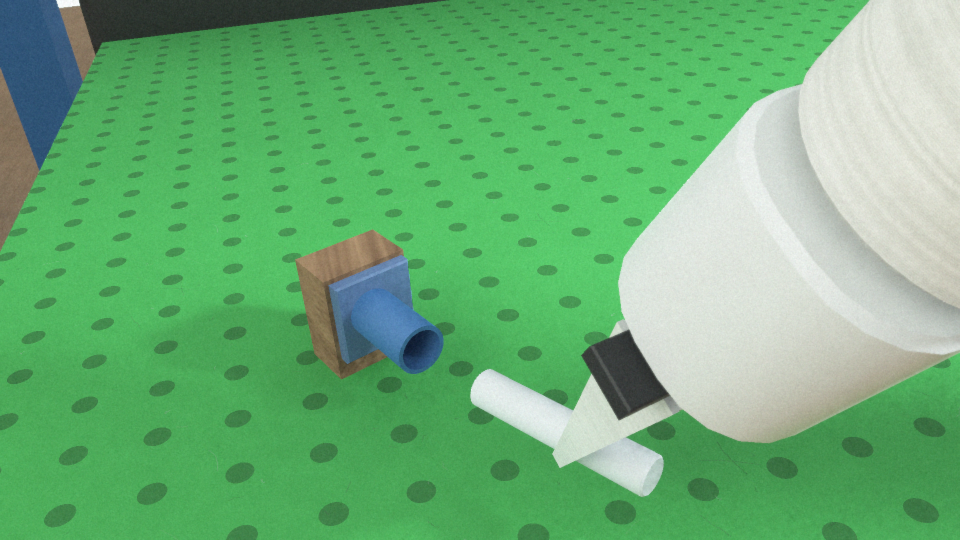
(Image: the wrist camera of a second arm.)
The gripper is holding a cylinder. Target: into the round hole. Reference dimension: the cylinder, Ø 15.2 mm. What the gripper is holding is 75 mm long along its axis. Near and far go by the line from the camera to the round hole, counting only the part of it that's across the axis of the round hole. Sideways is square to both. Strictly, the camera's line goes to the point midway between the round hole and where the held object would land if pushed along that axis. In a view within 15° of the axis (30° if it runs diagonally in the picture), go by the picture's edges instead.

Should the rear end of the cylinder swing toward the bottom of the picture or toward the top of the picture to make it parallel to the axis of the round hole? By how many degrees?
9 degrees down

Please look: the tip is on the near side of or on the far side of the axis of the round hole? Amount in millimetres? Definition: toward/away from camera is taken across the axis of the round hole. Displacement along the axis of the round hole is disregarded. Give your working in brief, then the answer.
Tip at (482, 386), round hole at (421, 350)
Gap along the axis ≈ 41.9 mm
Pushed straight in, it lands at (420, 338)
Its miss has a component of 7.5 px to the near side
Scale that way ≈ 1.63 px/mm
Offset = 7.5 / 1.63 = 4.6 mm
Answer: 4.6 mm to the near side

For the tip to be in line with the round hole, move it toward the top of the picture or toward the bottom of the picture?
Down

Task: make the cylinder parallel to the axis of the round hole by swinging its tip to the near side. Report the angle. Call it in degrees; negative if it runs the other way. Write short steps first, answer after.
If it were straight, the cylinder would be seen about 51° from end-on
It's seen about 58° from end-on
Its rear end leans 58 - 51 = 7° to the far side, so its tip points to the near side
Answer: -7
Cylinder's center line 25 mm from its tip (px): (533, 413)
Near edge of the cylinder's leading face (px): (474, 380)
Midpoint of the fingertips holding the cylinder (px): (582, 447)
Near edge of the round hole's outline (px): (409, 340)
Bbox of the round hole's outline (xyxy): [403, 329, 439, 369]
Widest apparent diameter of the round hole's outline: 45 px
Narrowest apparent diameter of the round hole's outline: 31 px
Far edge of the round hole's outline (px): (433, 359)
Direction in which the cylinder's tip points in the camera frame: [-0.75, -0.31, 0.58]
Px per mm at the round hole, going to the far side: 1.6
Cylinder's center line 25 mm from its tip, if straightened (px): (524, 419)
